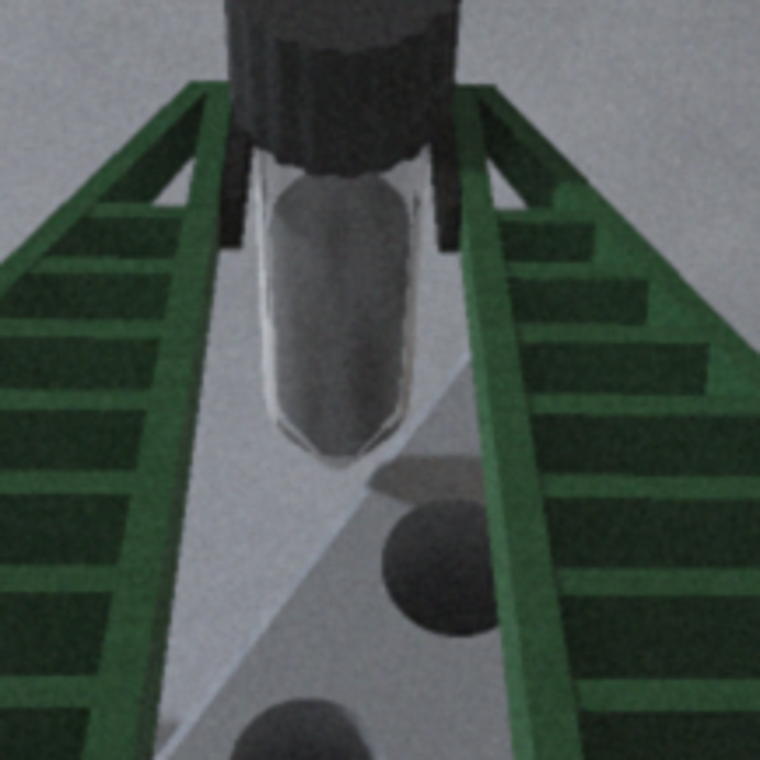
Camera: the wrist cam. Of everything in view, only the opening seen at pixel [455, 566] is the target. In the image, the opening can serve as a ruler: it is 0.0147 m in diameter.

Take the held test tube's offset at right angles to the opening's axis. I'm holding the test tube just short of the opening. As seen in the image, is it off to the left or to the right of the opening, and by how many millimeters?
To the left, 13.2 mm
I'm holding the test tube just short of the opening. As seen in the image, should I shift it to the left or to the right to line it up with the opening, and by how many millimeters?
To the right, 13.2 mm
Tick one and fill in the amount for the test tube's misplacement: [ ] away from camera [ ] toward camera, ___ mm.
Away from camera, 9.1 mm
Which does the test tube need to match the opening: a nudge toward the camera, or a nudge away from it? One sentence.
It needs a nudge toward the camera.
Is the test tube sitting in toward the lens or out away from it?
out
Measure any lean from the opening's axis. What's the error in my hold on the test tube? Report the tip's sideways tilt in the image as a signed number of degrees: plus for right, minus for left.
2°
